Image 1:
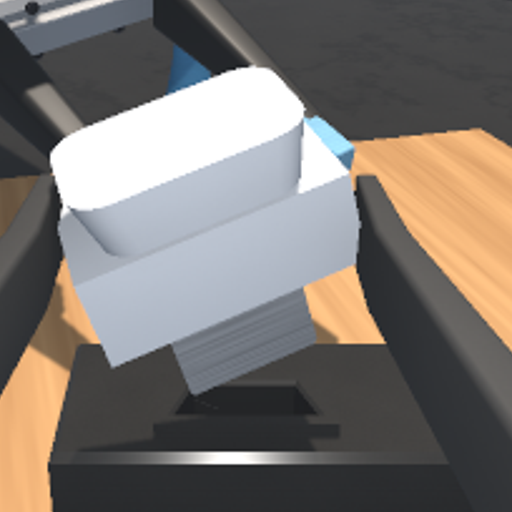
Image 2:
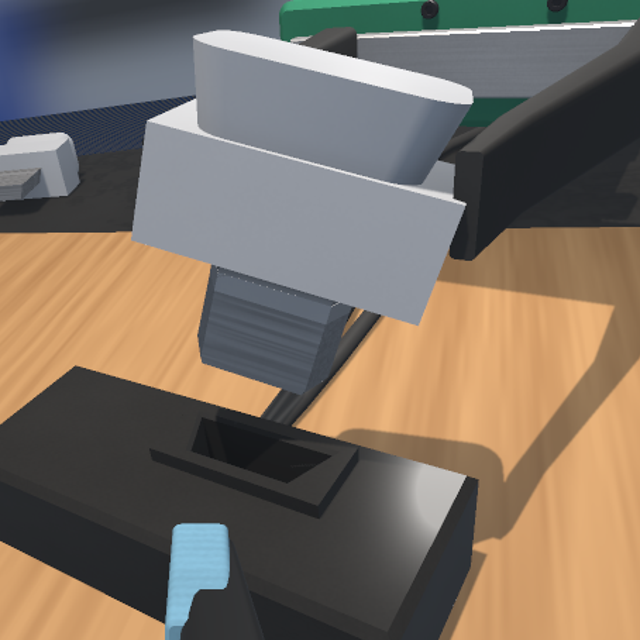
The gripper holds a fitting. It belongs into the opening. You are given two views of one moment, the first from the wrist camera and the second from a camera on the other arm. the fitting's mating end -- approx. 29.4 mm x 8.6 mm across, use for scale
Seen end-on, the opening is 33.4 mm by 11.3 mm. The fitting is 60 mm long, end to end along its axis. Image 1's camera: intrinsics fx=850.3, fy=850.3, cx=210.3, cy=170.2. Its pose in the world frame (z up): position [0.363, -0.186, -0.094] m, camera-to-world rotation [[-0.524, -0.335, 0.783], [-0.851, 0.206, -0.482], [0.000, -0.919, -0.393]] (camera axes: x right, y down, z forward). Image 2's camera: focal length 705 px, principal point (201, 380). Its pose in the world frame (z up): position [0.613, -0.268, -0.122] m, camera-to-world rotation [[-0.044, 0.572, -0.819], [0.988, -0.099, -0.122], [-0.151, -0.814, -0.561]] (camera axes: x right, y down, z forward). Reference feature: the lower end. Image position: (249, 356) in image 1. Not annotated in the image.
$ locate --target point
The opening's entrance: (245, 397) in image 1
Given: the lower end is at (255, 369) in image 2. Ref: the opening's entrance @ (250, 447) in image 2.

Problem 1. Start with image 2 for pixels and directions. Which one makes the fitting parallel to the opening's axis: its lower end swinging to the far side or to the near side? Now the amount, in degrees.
1.3° to the far side

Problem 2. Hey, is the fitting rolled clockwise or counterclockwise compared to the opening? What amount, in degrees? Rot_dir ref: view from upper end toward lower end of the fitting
16.3° counterclockwise

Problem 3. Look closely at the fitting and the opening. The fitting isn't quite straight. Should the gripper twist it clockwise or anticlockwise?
clockwise

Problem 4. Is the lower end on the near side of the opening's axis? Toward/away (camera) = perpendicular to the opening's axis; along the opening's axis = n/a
No

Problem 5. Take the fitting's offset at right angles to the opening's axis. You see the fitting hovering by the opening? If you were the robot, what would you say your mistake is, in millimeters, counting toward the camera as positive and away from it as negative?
-6 mm

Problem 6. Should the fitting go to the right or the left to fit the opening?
It should go to the left.

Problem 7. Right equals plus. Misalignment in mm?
3 mm
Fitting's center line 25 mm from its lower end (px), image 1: (221, 273)
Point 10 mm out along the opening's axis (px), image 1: (246, 361)
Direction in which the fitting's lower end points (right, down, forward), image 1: [0.25, 0.79, 0.56]
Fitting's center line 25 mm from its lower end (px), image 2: (284, 260)
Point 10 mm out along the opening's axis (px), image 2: (244, 411)
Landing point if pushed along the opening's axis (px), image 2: (263, 429)
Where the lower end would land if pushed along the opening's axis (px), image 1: (248, 415)
